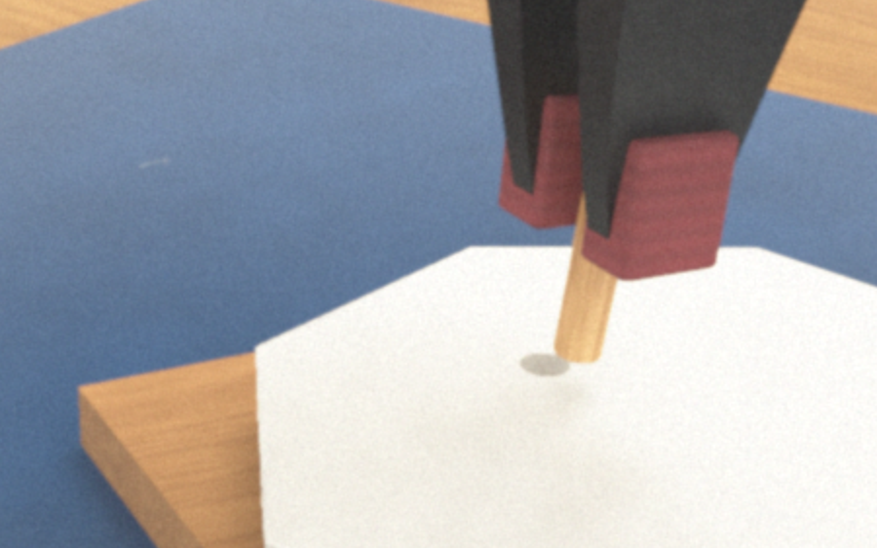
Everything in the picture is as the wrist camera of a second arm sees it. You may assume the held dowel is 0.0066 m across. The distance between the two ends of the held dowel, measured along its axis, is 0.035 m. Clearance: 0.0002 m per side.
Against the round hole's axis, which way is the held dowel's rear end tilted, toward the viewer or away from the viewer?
toward
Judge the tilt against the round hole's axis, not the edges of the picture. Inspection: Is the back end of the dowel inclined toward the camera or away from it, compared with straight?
The back end is inclined 5° toward the camera.
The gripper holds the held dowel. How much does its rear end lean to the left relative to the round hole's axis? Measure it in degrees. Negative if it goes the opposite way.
-6
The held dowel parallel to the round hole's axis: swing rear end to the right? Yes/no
no
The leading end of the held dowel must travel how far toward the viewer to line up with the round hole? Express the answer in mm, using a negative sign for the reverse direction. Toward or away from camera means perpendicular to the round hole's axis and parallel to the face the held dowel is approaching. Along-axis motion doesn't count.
-4.3
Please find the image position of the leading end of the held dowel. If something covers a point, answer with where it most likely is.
(577, 350)
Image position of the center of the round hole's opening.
(545, 364)
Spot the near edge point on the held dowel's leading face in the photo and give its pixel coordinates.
(576, 363)
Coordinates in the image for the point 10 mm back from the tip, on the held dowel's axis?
(591, 284)
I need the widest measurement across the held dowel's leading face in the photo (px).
50 px
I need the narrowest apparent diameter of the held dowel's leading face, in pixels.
26 px
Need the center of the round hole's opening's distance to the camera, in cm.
21.8 cm
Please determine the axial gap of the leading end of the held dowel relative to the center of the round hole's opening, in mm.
4.8 mm
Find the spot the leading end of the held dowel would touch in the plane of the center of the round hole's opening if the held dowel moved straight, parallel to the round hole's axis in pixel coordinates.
(574, 382)
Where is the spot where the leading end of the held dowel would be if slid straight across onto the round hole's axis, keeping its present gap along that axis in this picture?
(547, 332)
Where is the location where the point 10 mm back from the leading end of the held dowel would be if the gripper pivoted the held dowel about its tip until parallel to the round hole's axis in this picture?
(583, 280)
